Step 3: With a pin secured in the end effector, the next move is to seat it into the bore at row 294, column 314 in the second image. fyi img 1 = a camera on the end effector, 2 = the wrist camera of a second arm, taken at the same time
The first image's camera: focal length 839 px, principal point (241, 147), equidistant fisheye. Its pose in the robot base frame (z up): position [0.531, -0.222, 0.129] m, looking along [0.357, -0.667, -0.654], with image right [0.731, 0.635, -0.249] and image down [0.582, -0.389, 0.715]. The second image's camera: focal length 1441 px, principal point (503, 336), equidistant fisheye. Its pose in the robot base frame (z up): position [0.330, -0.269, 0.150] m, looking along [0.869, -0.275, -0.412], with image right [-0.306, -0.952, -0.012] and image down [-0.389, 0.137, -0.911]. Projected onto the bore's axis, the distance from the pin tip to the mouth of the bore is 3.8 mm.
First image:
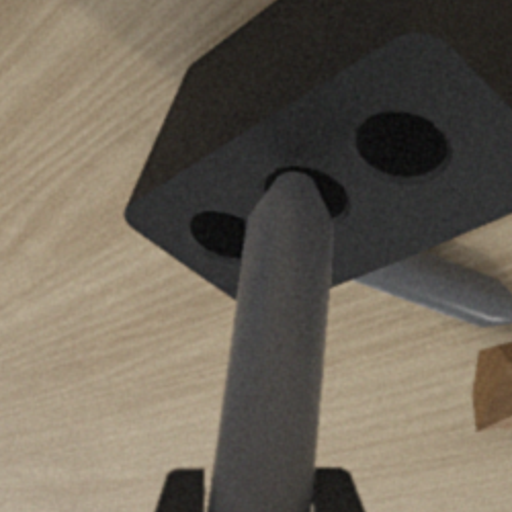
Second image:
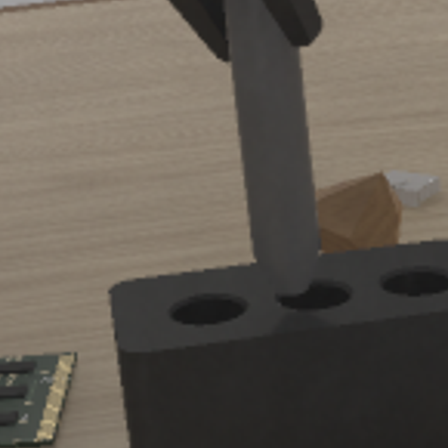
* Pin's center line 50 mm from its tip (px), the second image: (262, 34)
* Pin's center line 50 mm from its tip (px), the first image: (260, 495)
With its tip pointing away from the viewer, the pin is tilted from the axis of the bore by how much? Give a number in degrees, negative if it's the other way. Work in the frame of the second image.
-8
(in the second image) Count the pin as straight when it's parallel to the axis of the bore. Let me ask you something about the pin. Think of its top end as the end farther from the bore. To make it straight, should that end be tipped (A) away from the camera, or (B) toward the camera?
B
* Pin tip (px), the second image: (292, 291)
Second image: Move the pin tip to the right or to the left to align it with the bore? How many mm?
Right, 4.3 mm
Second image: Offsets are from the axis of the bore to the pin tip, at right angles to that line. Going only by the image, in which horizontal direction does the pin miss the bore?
Leftward
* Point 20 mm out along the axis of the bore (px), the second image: (307, 199)
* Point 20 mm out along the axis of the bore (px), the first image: (277, 296)
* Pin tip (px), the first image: (295, 183)
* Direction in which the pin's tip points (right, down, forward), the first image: [0.12, -0.79, 0.61]
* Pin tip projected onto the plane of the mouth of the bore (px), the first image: (300, 166)
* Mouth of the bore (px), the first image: (304, 198)
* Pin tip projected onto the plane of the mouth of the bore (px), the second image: (293, 309)
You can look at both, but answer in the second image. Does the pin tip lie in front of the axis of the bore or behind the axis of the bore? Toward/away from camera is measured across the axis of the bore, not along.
In front
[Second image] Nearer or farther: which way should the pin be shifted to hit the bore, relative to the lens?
Farther
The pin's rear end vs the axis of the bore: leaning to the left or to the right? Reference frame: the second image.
Left
